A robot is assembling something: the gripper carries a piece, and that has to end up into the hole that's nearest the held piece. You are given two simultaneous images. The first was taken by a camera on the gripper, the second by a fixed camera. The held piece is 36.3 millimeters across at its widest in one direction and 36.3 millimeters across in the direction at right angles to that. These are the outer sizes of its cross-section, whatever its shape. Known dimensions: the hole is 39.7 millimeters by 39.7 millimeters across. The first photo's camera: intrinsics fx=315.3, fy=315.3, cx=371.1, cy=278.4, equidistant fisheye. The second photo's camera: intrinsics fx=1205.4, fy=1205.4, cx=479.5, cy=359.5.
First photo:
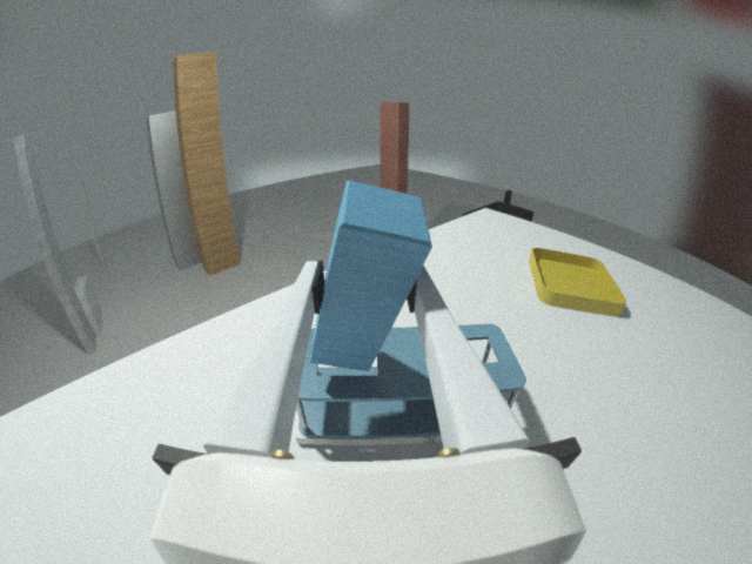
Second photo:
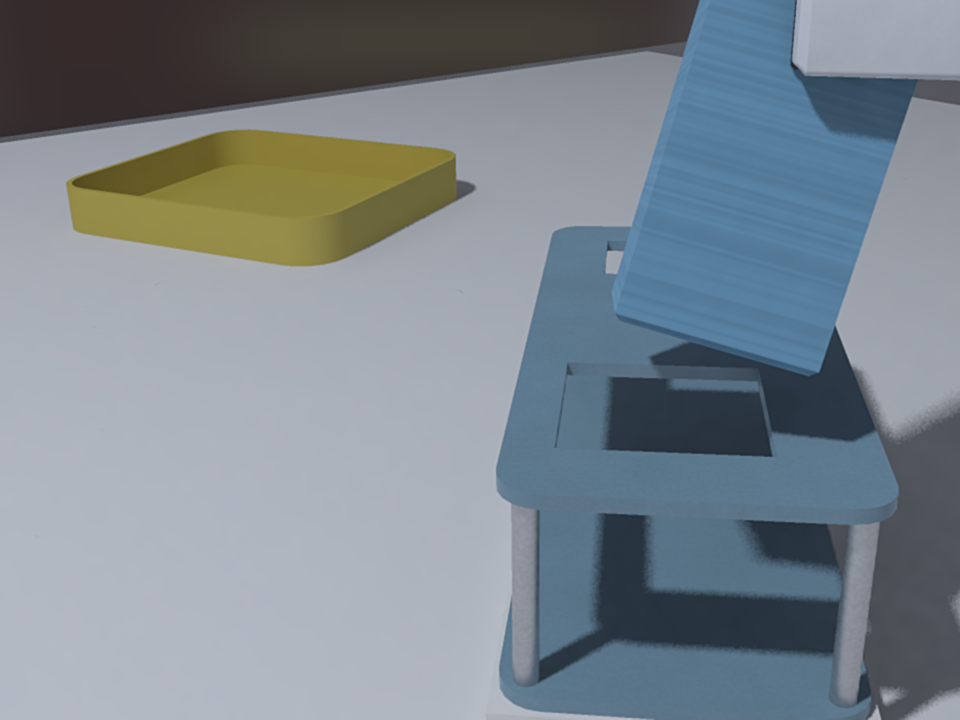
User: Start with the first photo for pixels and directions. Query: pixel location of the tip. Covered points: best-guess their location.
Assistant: [341, 343]

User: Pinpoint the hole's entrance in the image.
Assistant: [347, 354]

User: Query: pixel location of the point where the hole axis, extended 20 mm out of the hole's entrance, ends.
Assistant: [346, 332]

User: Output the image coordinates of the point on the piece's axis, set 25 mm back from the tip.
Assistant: [348, 320]

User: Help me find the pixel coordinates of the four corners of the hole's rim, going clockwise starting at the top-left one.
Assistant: [322, 336], [375, 335], [377, 375], [316, 375]

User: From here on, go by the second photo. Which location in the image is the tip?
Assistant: [704, 335]

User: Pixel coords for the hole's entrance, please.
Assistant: [663, 405]

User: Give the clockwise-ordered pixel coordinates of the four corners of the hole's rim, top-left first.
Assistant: [567, 362], [758, 368], [777, 457], [554, 448]

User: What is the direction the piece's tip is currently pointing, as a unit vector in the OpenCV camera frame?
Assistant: [-0.27, 0.95, 0.17]

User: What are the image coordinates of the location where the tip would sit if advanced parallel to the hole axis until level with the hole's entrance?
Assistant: [700, 413]

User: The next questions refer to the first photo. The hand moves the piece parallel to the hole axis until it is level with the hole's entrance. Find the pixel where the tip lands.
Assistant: [342, 361]

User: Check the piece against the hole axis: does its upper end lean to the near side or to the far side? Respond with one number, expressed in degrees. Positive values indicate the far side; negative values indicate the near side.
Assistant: -17

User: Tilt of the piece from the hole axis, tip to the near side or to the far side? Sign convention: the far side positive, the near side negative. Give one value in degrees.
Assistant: 17

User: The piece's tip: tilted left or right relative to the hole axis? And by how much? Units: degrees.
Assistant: 13 degrees left

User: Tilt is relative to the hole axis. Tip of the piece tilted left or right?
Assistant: Left

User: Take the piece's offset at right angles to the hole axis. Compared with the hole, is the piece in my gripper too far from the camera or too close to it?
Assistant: It's too close to the camera.

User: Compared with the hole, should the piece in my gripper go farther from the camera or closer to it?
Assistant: It should go farther from the camera.

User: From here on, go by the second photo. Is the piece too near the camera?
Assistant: Yes

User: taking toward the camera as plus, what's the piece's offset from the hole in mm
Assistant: +3 mm
